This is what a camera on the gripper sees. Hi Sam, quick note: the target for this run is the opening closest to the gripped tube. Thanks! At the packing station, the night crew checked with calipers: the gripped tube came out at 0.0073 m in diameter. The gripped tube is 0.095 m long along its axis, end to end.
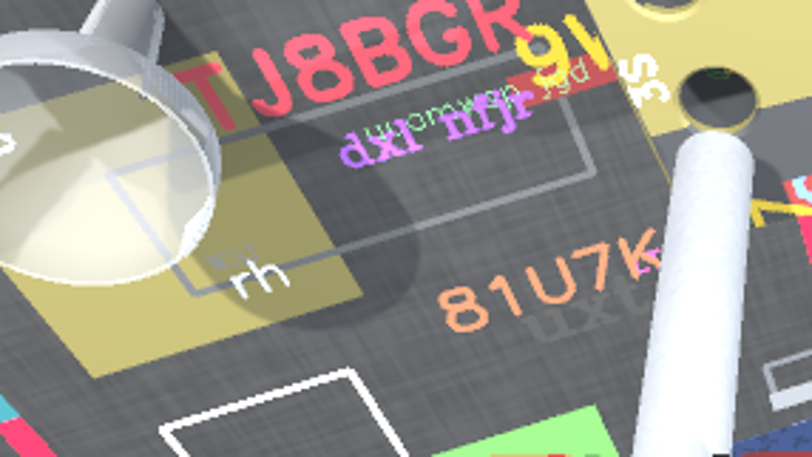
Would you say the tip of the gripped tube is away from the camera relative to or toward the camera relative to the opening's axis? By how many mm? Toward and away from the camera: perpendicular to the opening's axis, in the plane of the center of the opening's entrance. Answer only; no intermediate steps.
2 mm away
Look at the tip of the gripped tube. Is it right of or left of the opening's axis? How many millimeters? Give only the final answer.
0 mm
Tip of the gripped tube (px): [715, 163]
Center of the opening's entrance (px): [717, 104]
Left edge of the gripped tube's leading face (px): [676, 157]
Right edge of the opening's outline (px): [756, 110]
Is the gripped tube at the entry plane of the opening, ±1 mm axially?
No
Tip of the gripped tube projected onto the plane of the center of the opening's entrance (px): [720, 118]
